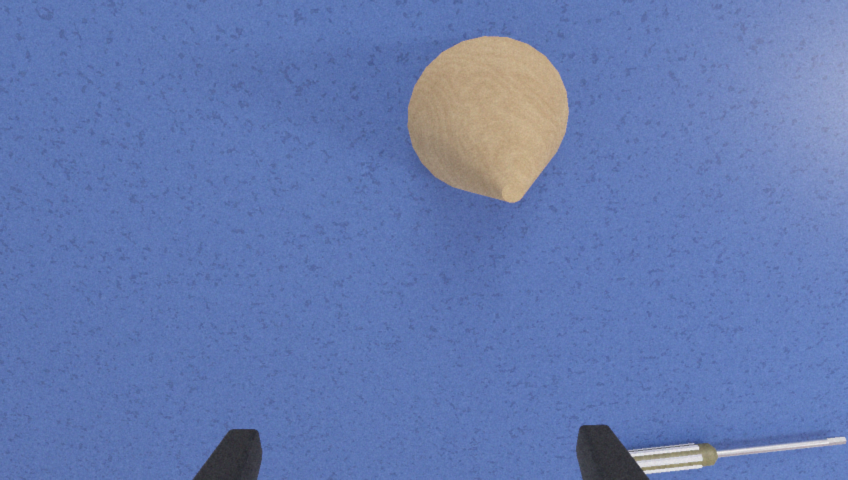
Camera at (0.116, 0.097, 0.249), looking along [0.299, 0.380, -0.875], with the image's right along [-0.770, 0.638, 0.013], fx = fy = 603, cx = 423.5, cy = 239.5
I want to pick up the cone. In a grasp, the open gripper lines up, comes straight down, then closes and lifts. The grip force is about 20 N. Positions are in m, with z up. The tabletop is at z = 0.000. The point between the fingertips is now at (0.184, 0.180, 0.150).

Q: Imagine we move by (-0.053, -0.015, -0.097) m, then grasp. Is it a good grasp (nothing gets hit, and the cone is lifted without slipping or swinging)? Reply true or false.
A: false

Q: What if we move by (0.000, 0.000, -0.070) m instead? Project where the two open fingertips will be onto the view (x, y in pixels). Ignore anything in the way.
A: (307, 278) and (527, 276)
